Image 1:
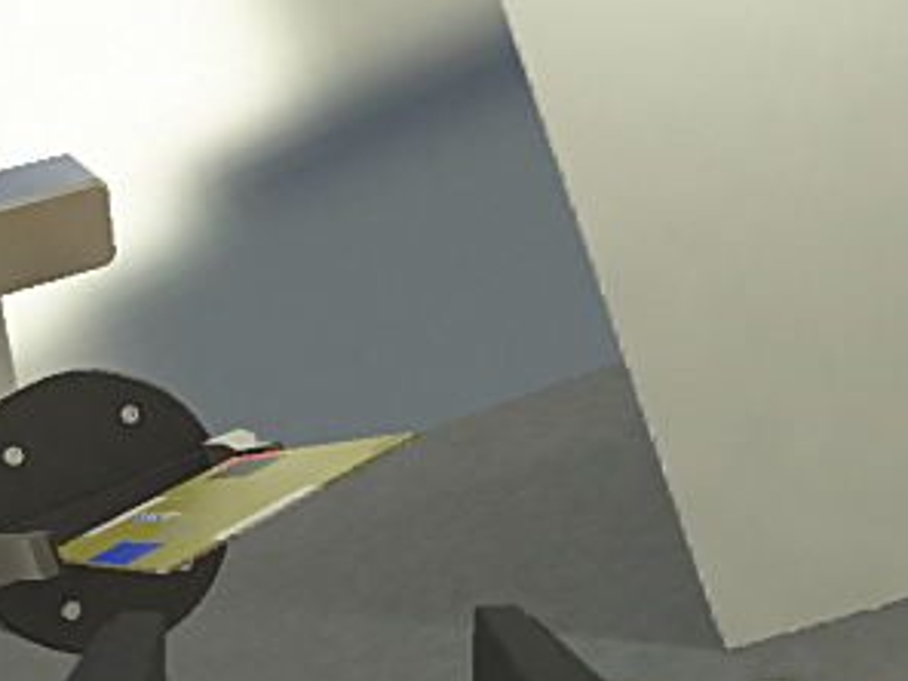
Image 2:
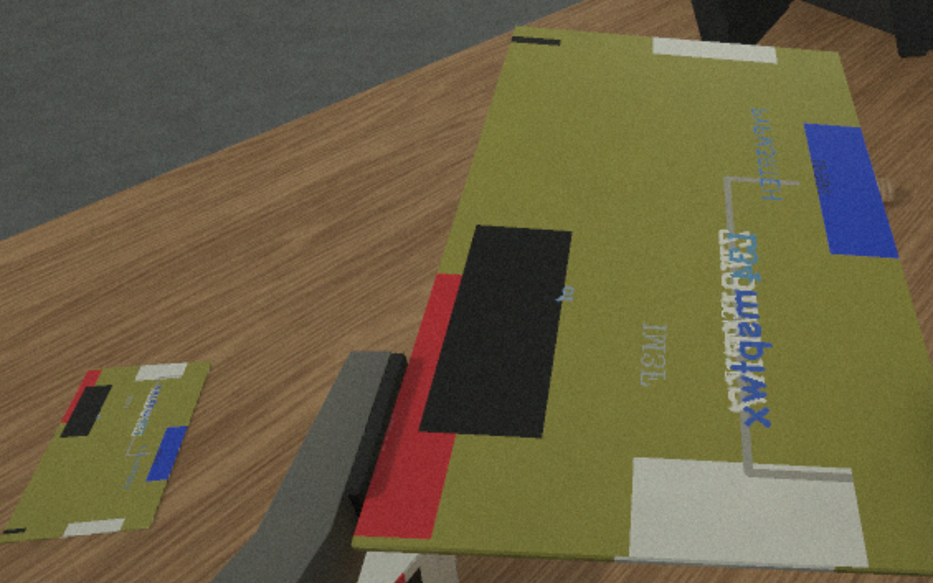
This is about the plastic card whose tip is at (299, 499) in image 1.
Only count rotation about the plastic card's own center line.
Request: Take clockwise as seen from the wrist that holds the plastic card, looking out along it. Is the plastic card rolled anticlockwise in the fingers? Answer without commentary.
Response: No

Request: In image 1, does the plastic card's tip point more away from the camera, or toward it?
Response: Toward

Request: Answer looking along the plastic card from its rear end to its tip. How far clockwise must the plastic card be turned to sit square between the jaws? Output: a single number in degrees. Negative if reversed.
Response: -5

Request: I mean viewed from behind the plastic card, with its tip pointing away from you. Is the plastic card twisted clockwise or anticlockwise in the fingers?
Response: Clockwise

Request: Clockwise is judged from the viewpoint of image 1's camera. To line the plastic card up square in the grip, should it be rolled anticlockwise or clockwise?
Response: Clockwise
